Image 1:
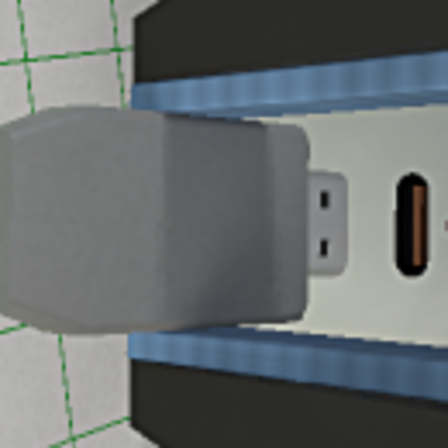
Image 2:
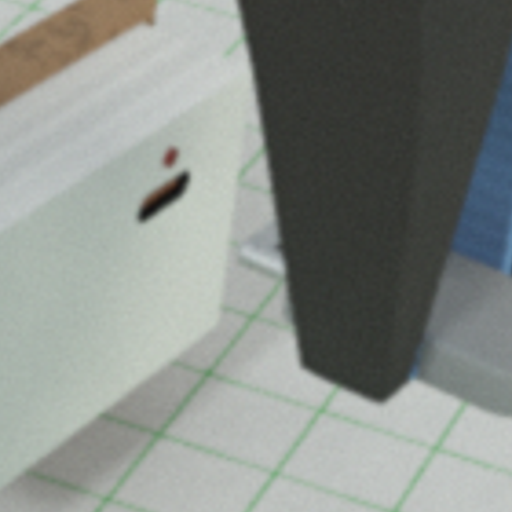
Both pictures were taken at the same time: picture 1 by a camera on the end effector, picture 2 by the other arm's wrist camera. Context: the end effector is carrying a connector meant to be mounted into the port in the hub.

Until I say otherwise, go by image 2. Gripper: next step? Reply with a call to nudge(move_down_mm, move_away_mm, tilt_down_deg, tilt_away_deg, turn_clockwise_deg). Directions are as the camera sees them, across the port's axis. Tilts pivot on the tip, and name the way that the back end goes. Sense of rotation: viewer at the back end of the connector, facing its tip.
nudge(0.0, 0.0, 0, 0, 0)
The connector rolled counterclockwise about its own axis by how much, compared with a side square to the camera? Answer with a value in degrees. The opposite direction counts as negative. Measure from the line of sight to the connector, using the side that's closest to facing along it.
35
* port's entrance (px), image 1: x=411, y=225
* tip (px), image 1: x=336, y=224
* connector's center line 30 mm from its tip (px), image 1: x=55, y=220
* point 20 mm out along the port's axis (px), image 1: x=261, y=223
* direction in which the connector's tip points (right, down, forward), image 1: [0.79, 0.02, 0.62]
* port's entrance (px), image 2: x=164, y=196
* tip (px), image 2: x=259, y=238
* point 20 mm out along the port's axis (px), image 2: x=344, y=275
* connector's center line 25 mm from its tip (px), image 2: x=493, y=340
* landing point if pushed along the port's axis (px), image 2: x=164, y=196
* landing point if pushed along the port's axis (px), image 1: x=411, y=225
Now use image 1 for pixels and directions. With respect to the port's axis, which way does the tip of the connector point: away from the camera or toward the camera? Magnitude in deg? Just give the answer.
0°
